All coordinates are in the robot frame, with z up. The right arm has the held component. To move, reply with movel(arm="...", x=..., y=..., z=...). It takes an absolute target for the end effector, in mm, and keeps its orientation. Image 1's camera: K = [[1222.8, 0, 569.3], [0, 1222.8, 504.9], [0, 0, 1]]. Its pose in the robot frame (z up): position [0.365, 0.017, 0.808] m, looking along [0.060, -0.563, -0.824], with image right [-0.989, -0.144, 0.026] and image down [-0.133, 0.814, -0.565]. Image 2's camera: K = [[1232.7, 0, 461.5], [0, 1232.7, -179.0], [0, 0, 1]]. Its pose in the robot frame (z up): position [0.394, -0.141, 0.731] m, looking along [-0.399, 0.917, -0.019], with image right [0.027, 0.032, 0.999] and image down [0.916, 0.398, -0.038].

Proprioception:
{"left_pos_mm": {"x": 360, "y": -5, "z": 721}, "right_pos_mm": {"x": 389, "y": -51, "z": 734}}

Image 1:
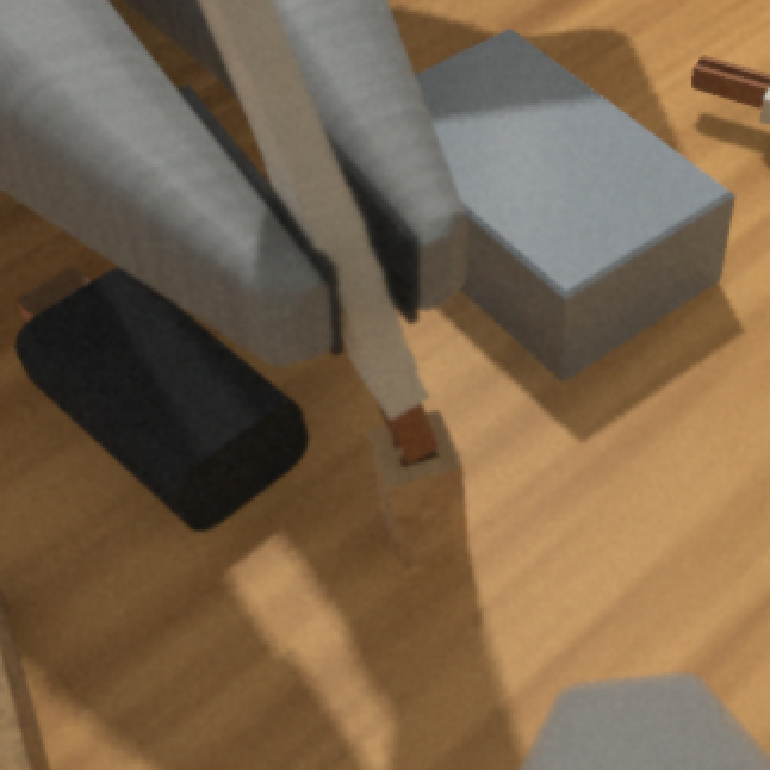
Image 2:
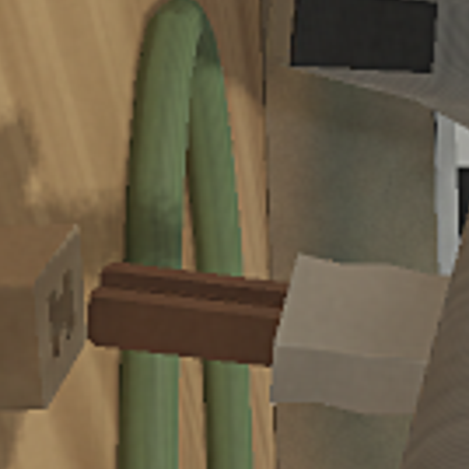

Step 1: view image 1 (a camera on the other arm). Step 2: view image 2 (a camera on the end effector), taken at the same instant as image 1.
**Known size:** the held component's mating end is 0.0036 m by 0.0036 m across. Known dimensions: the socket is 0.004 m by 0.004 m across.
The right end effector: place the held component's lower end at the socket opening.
movel(arm="right", x=390, y=-52, z=732)
